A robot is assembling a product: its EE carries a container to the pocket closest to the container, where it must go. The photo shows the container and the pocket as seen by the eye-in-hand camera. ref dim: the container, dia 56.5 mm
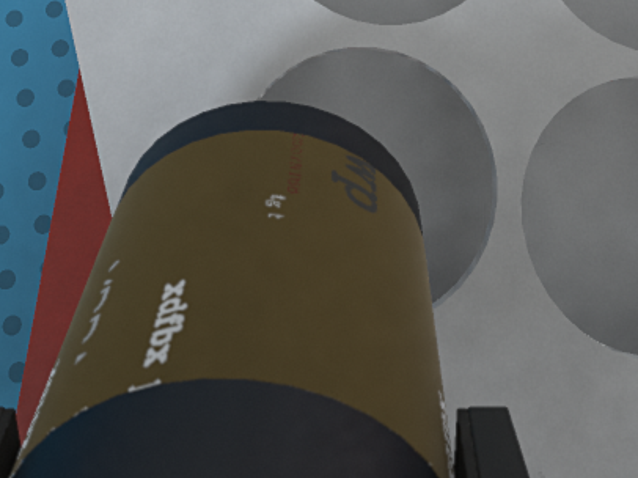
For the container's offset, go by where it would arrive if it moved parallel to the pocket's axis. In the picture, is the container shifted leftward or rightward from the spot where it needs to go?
It's shifted leftward.
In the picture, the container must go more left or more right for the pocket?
More right
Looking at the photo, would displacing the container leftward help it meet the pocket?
No
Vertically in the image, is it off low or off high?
Low
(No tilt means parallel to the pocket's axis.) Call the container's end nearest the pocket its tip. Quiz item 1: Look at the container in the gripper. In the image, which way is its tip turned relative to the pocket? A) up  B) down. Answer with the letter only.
A
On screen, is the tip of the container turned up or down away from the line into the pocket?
up
